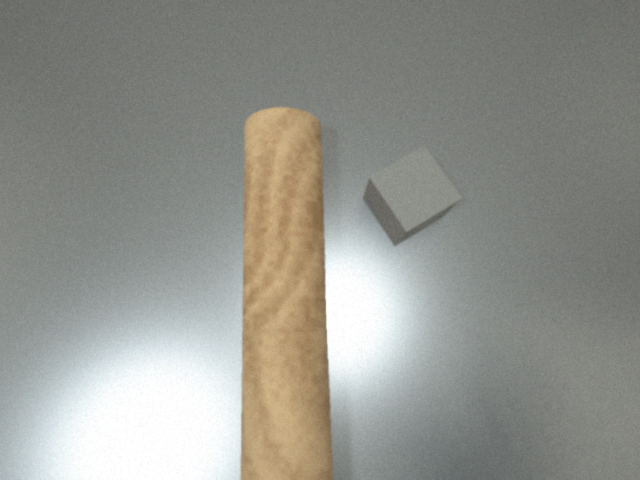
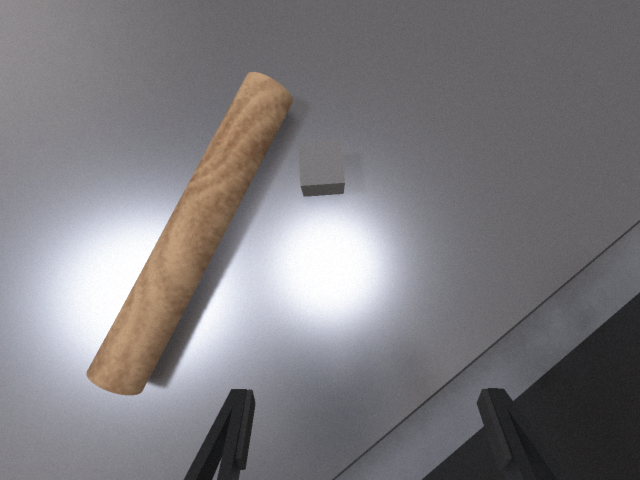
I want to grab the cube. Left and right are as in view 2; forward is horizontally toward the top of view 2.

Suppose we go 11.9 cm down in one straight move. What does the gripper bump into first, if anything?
Nothing
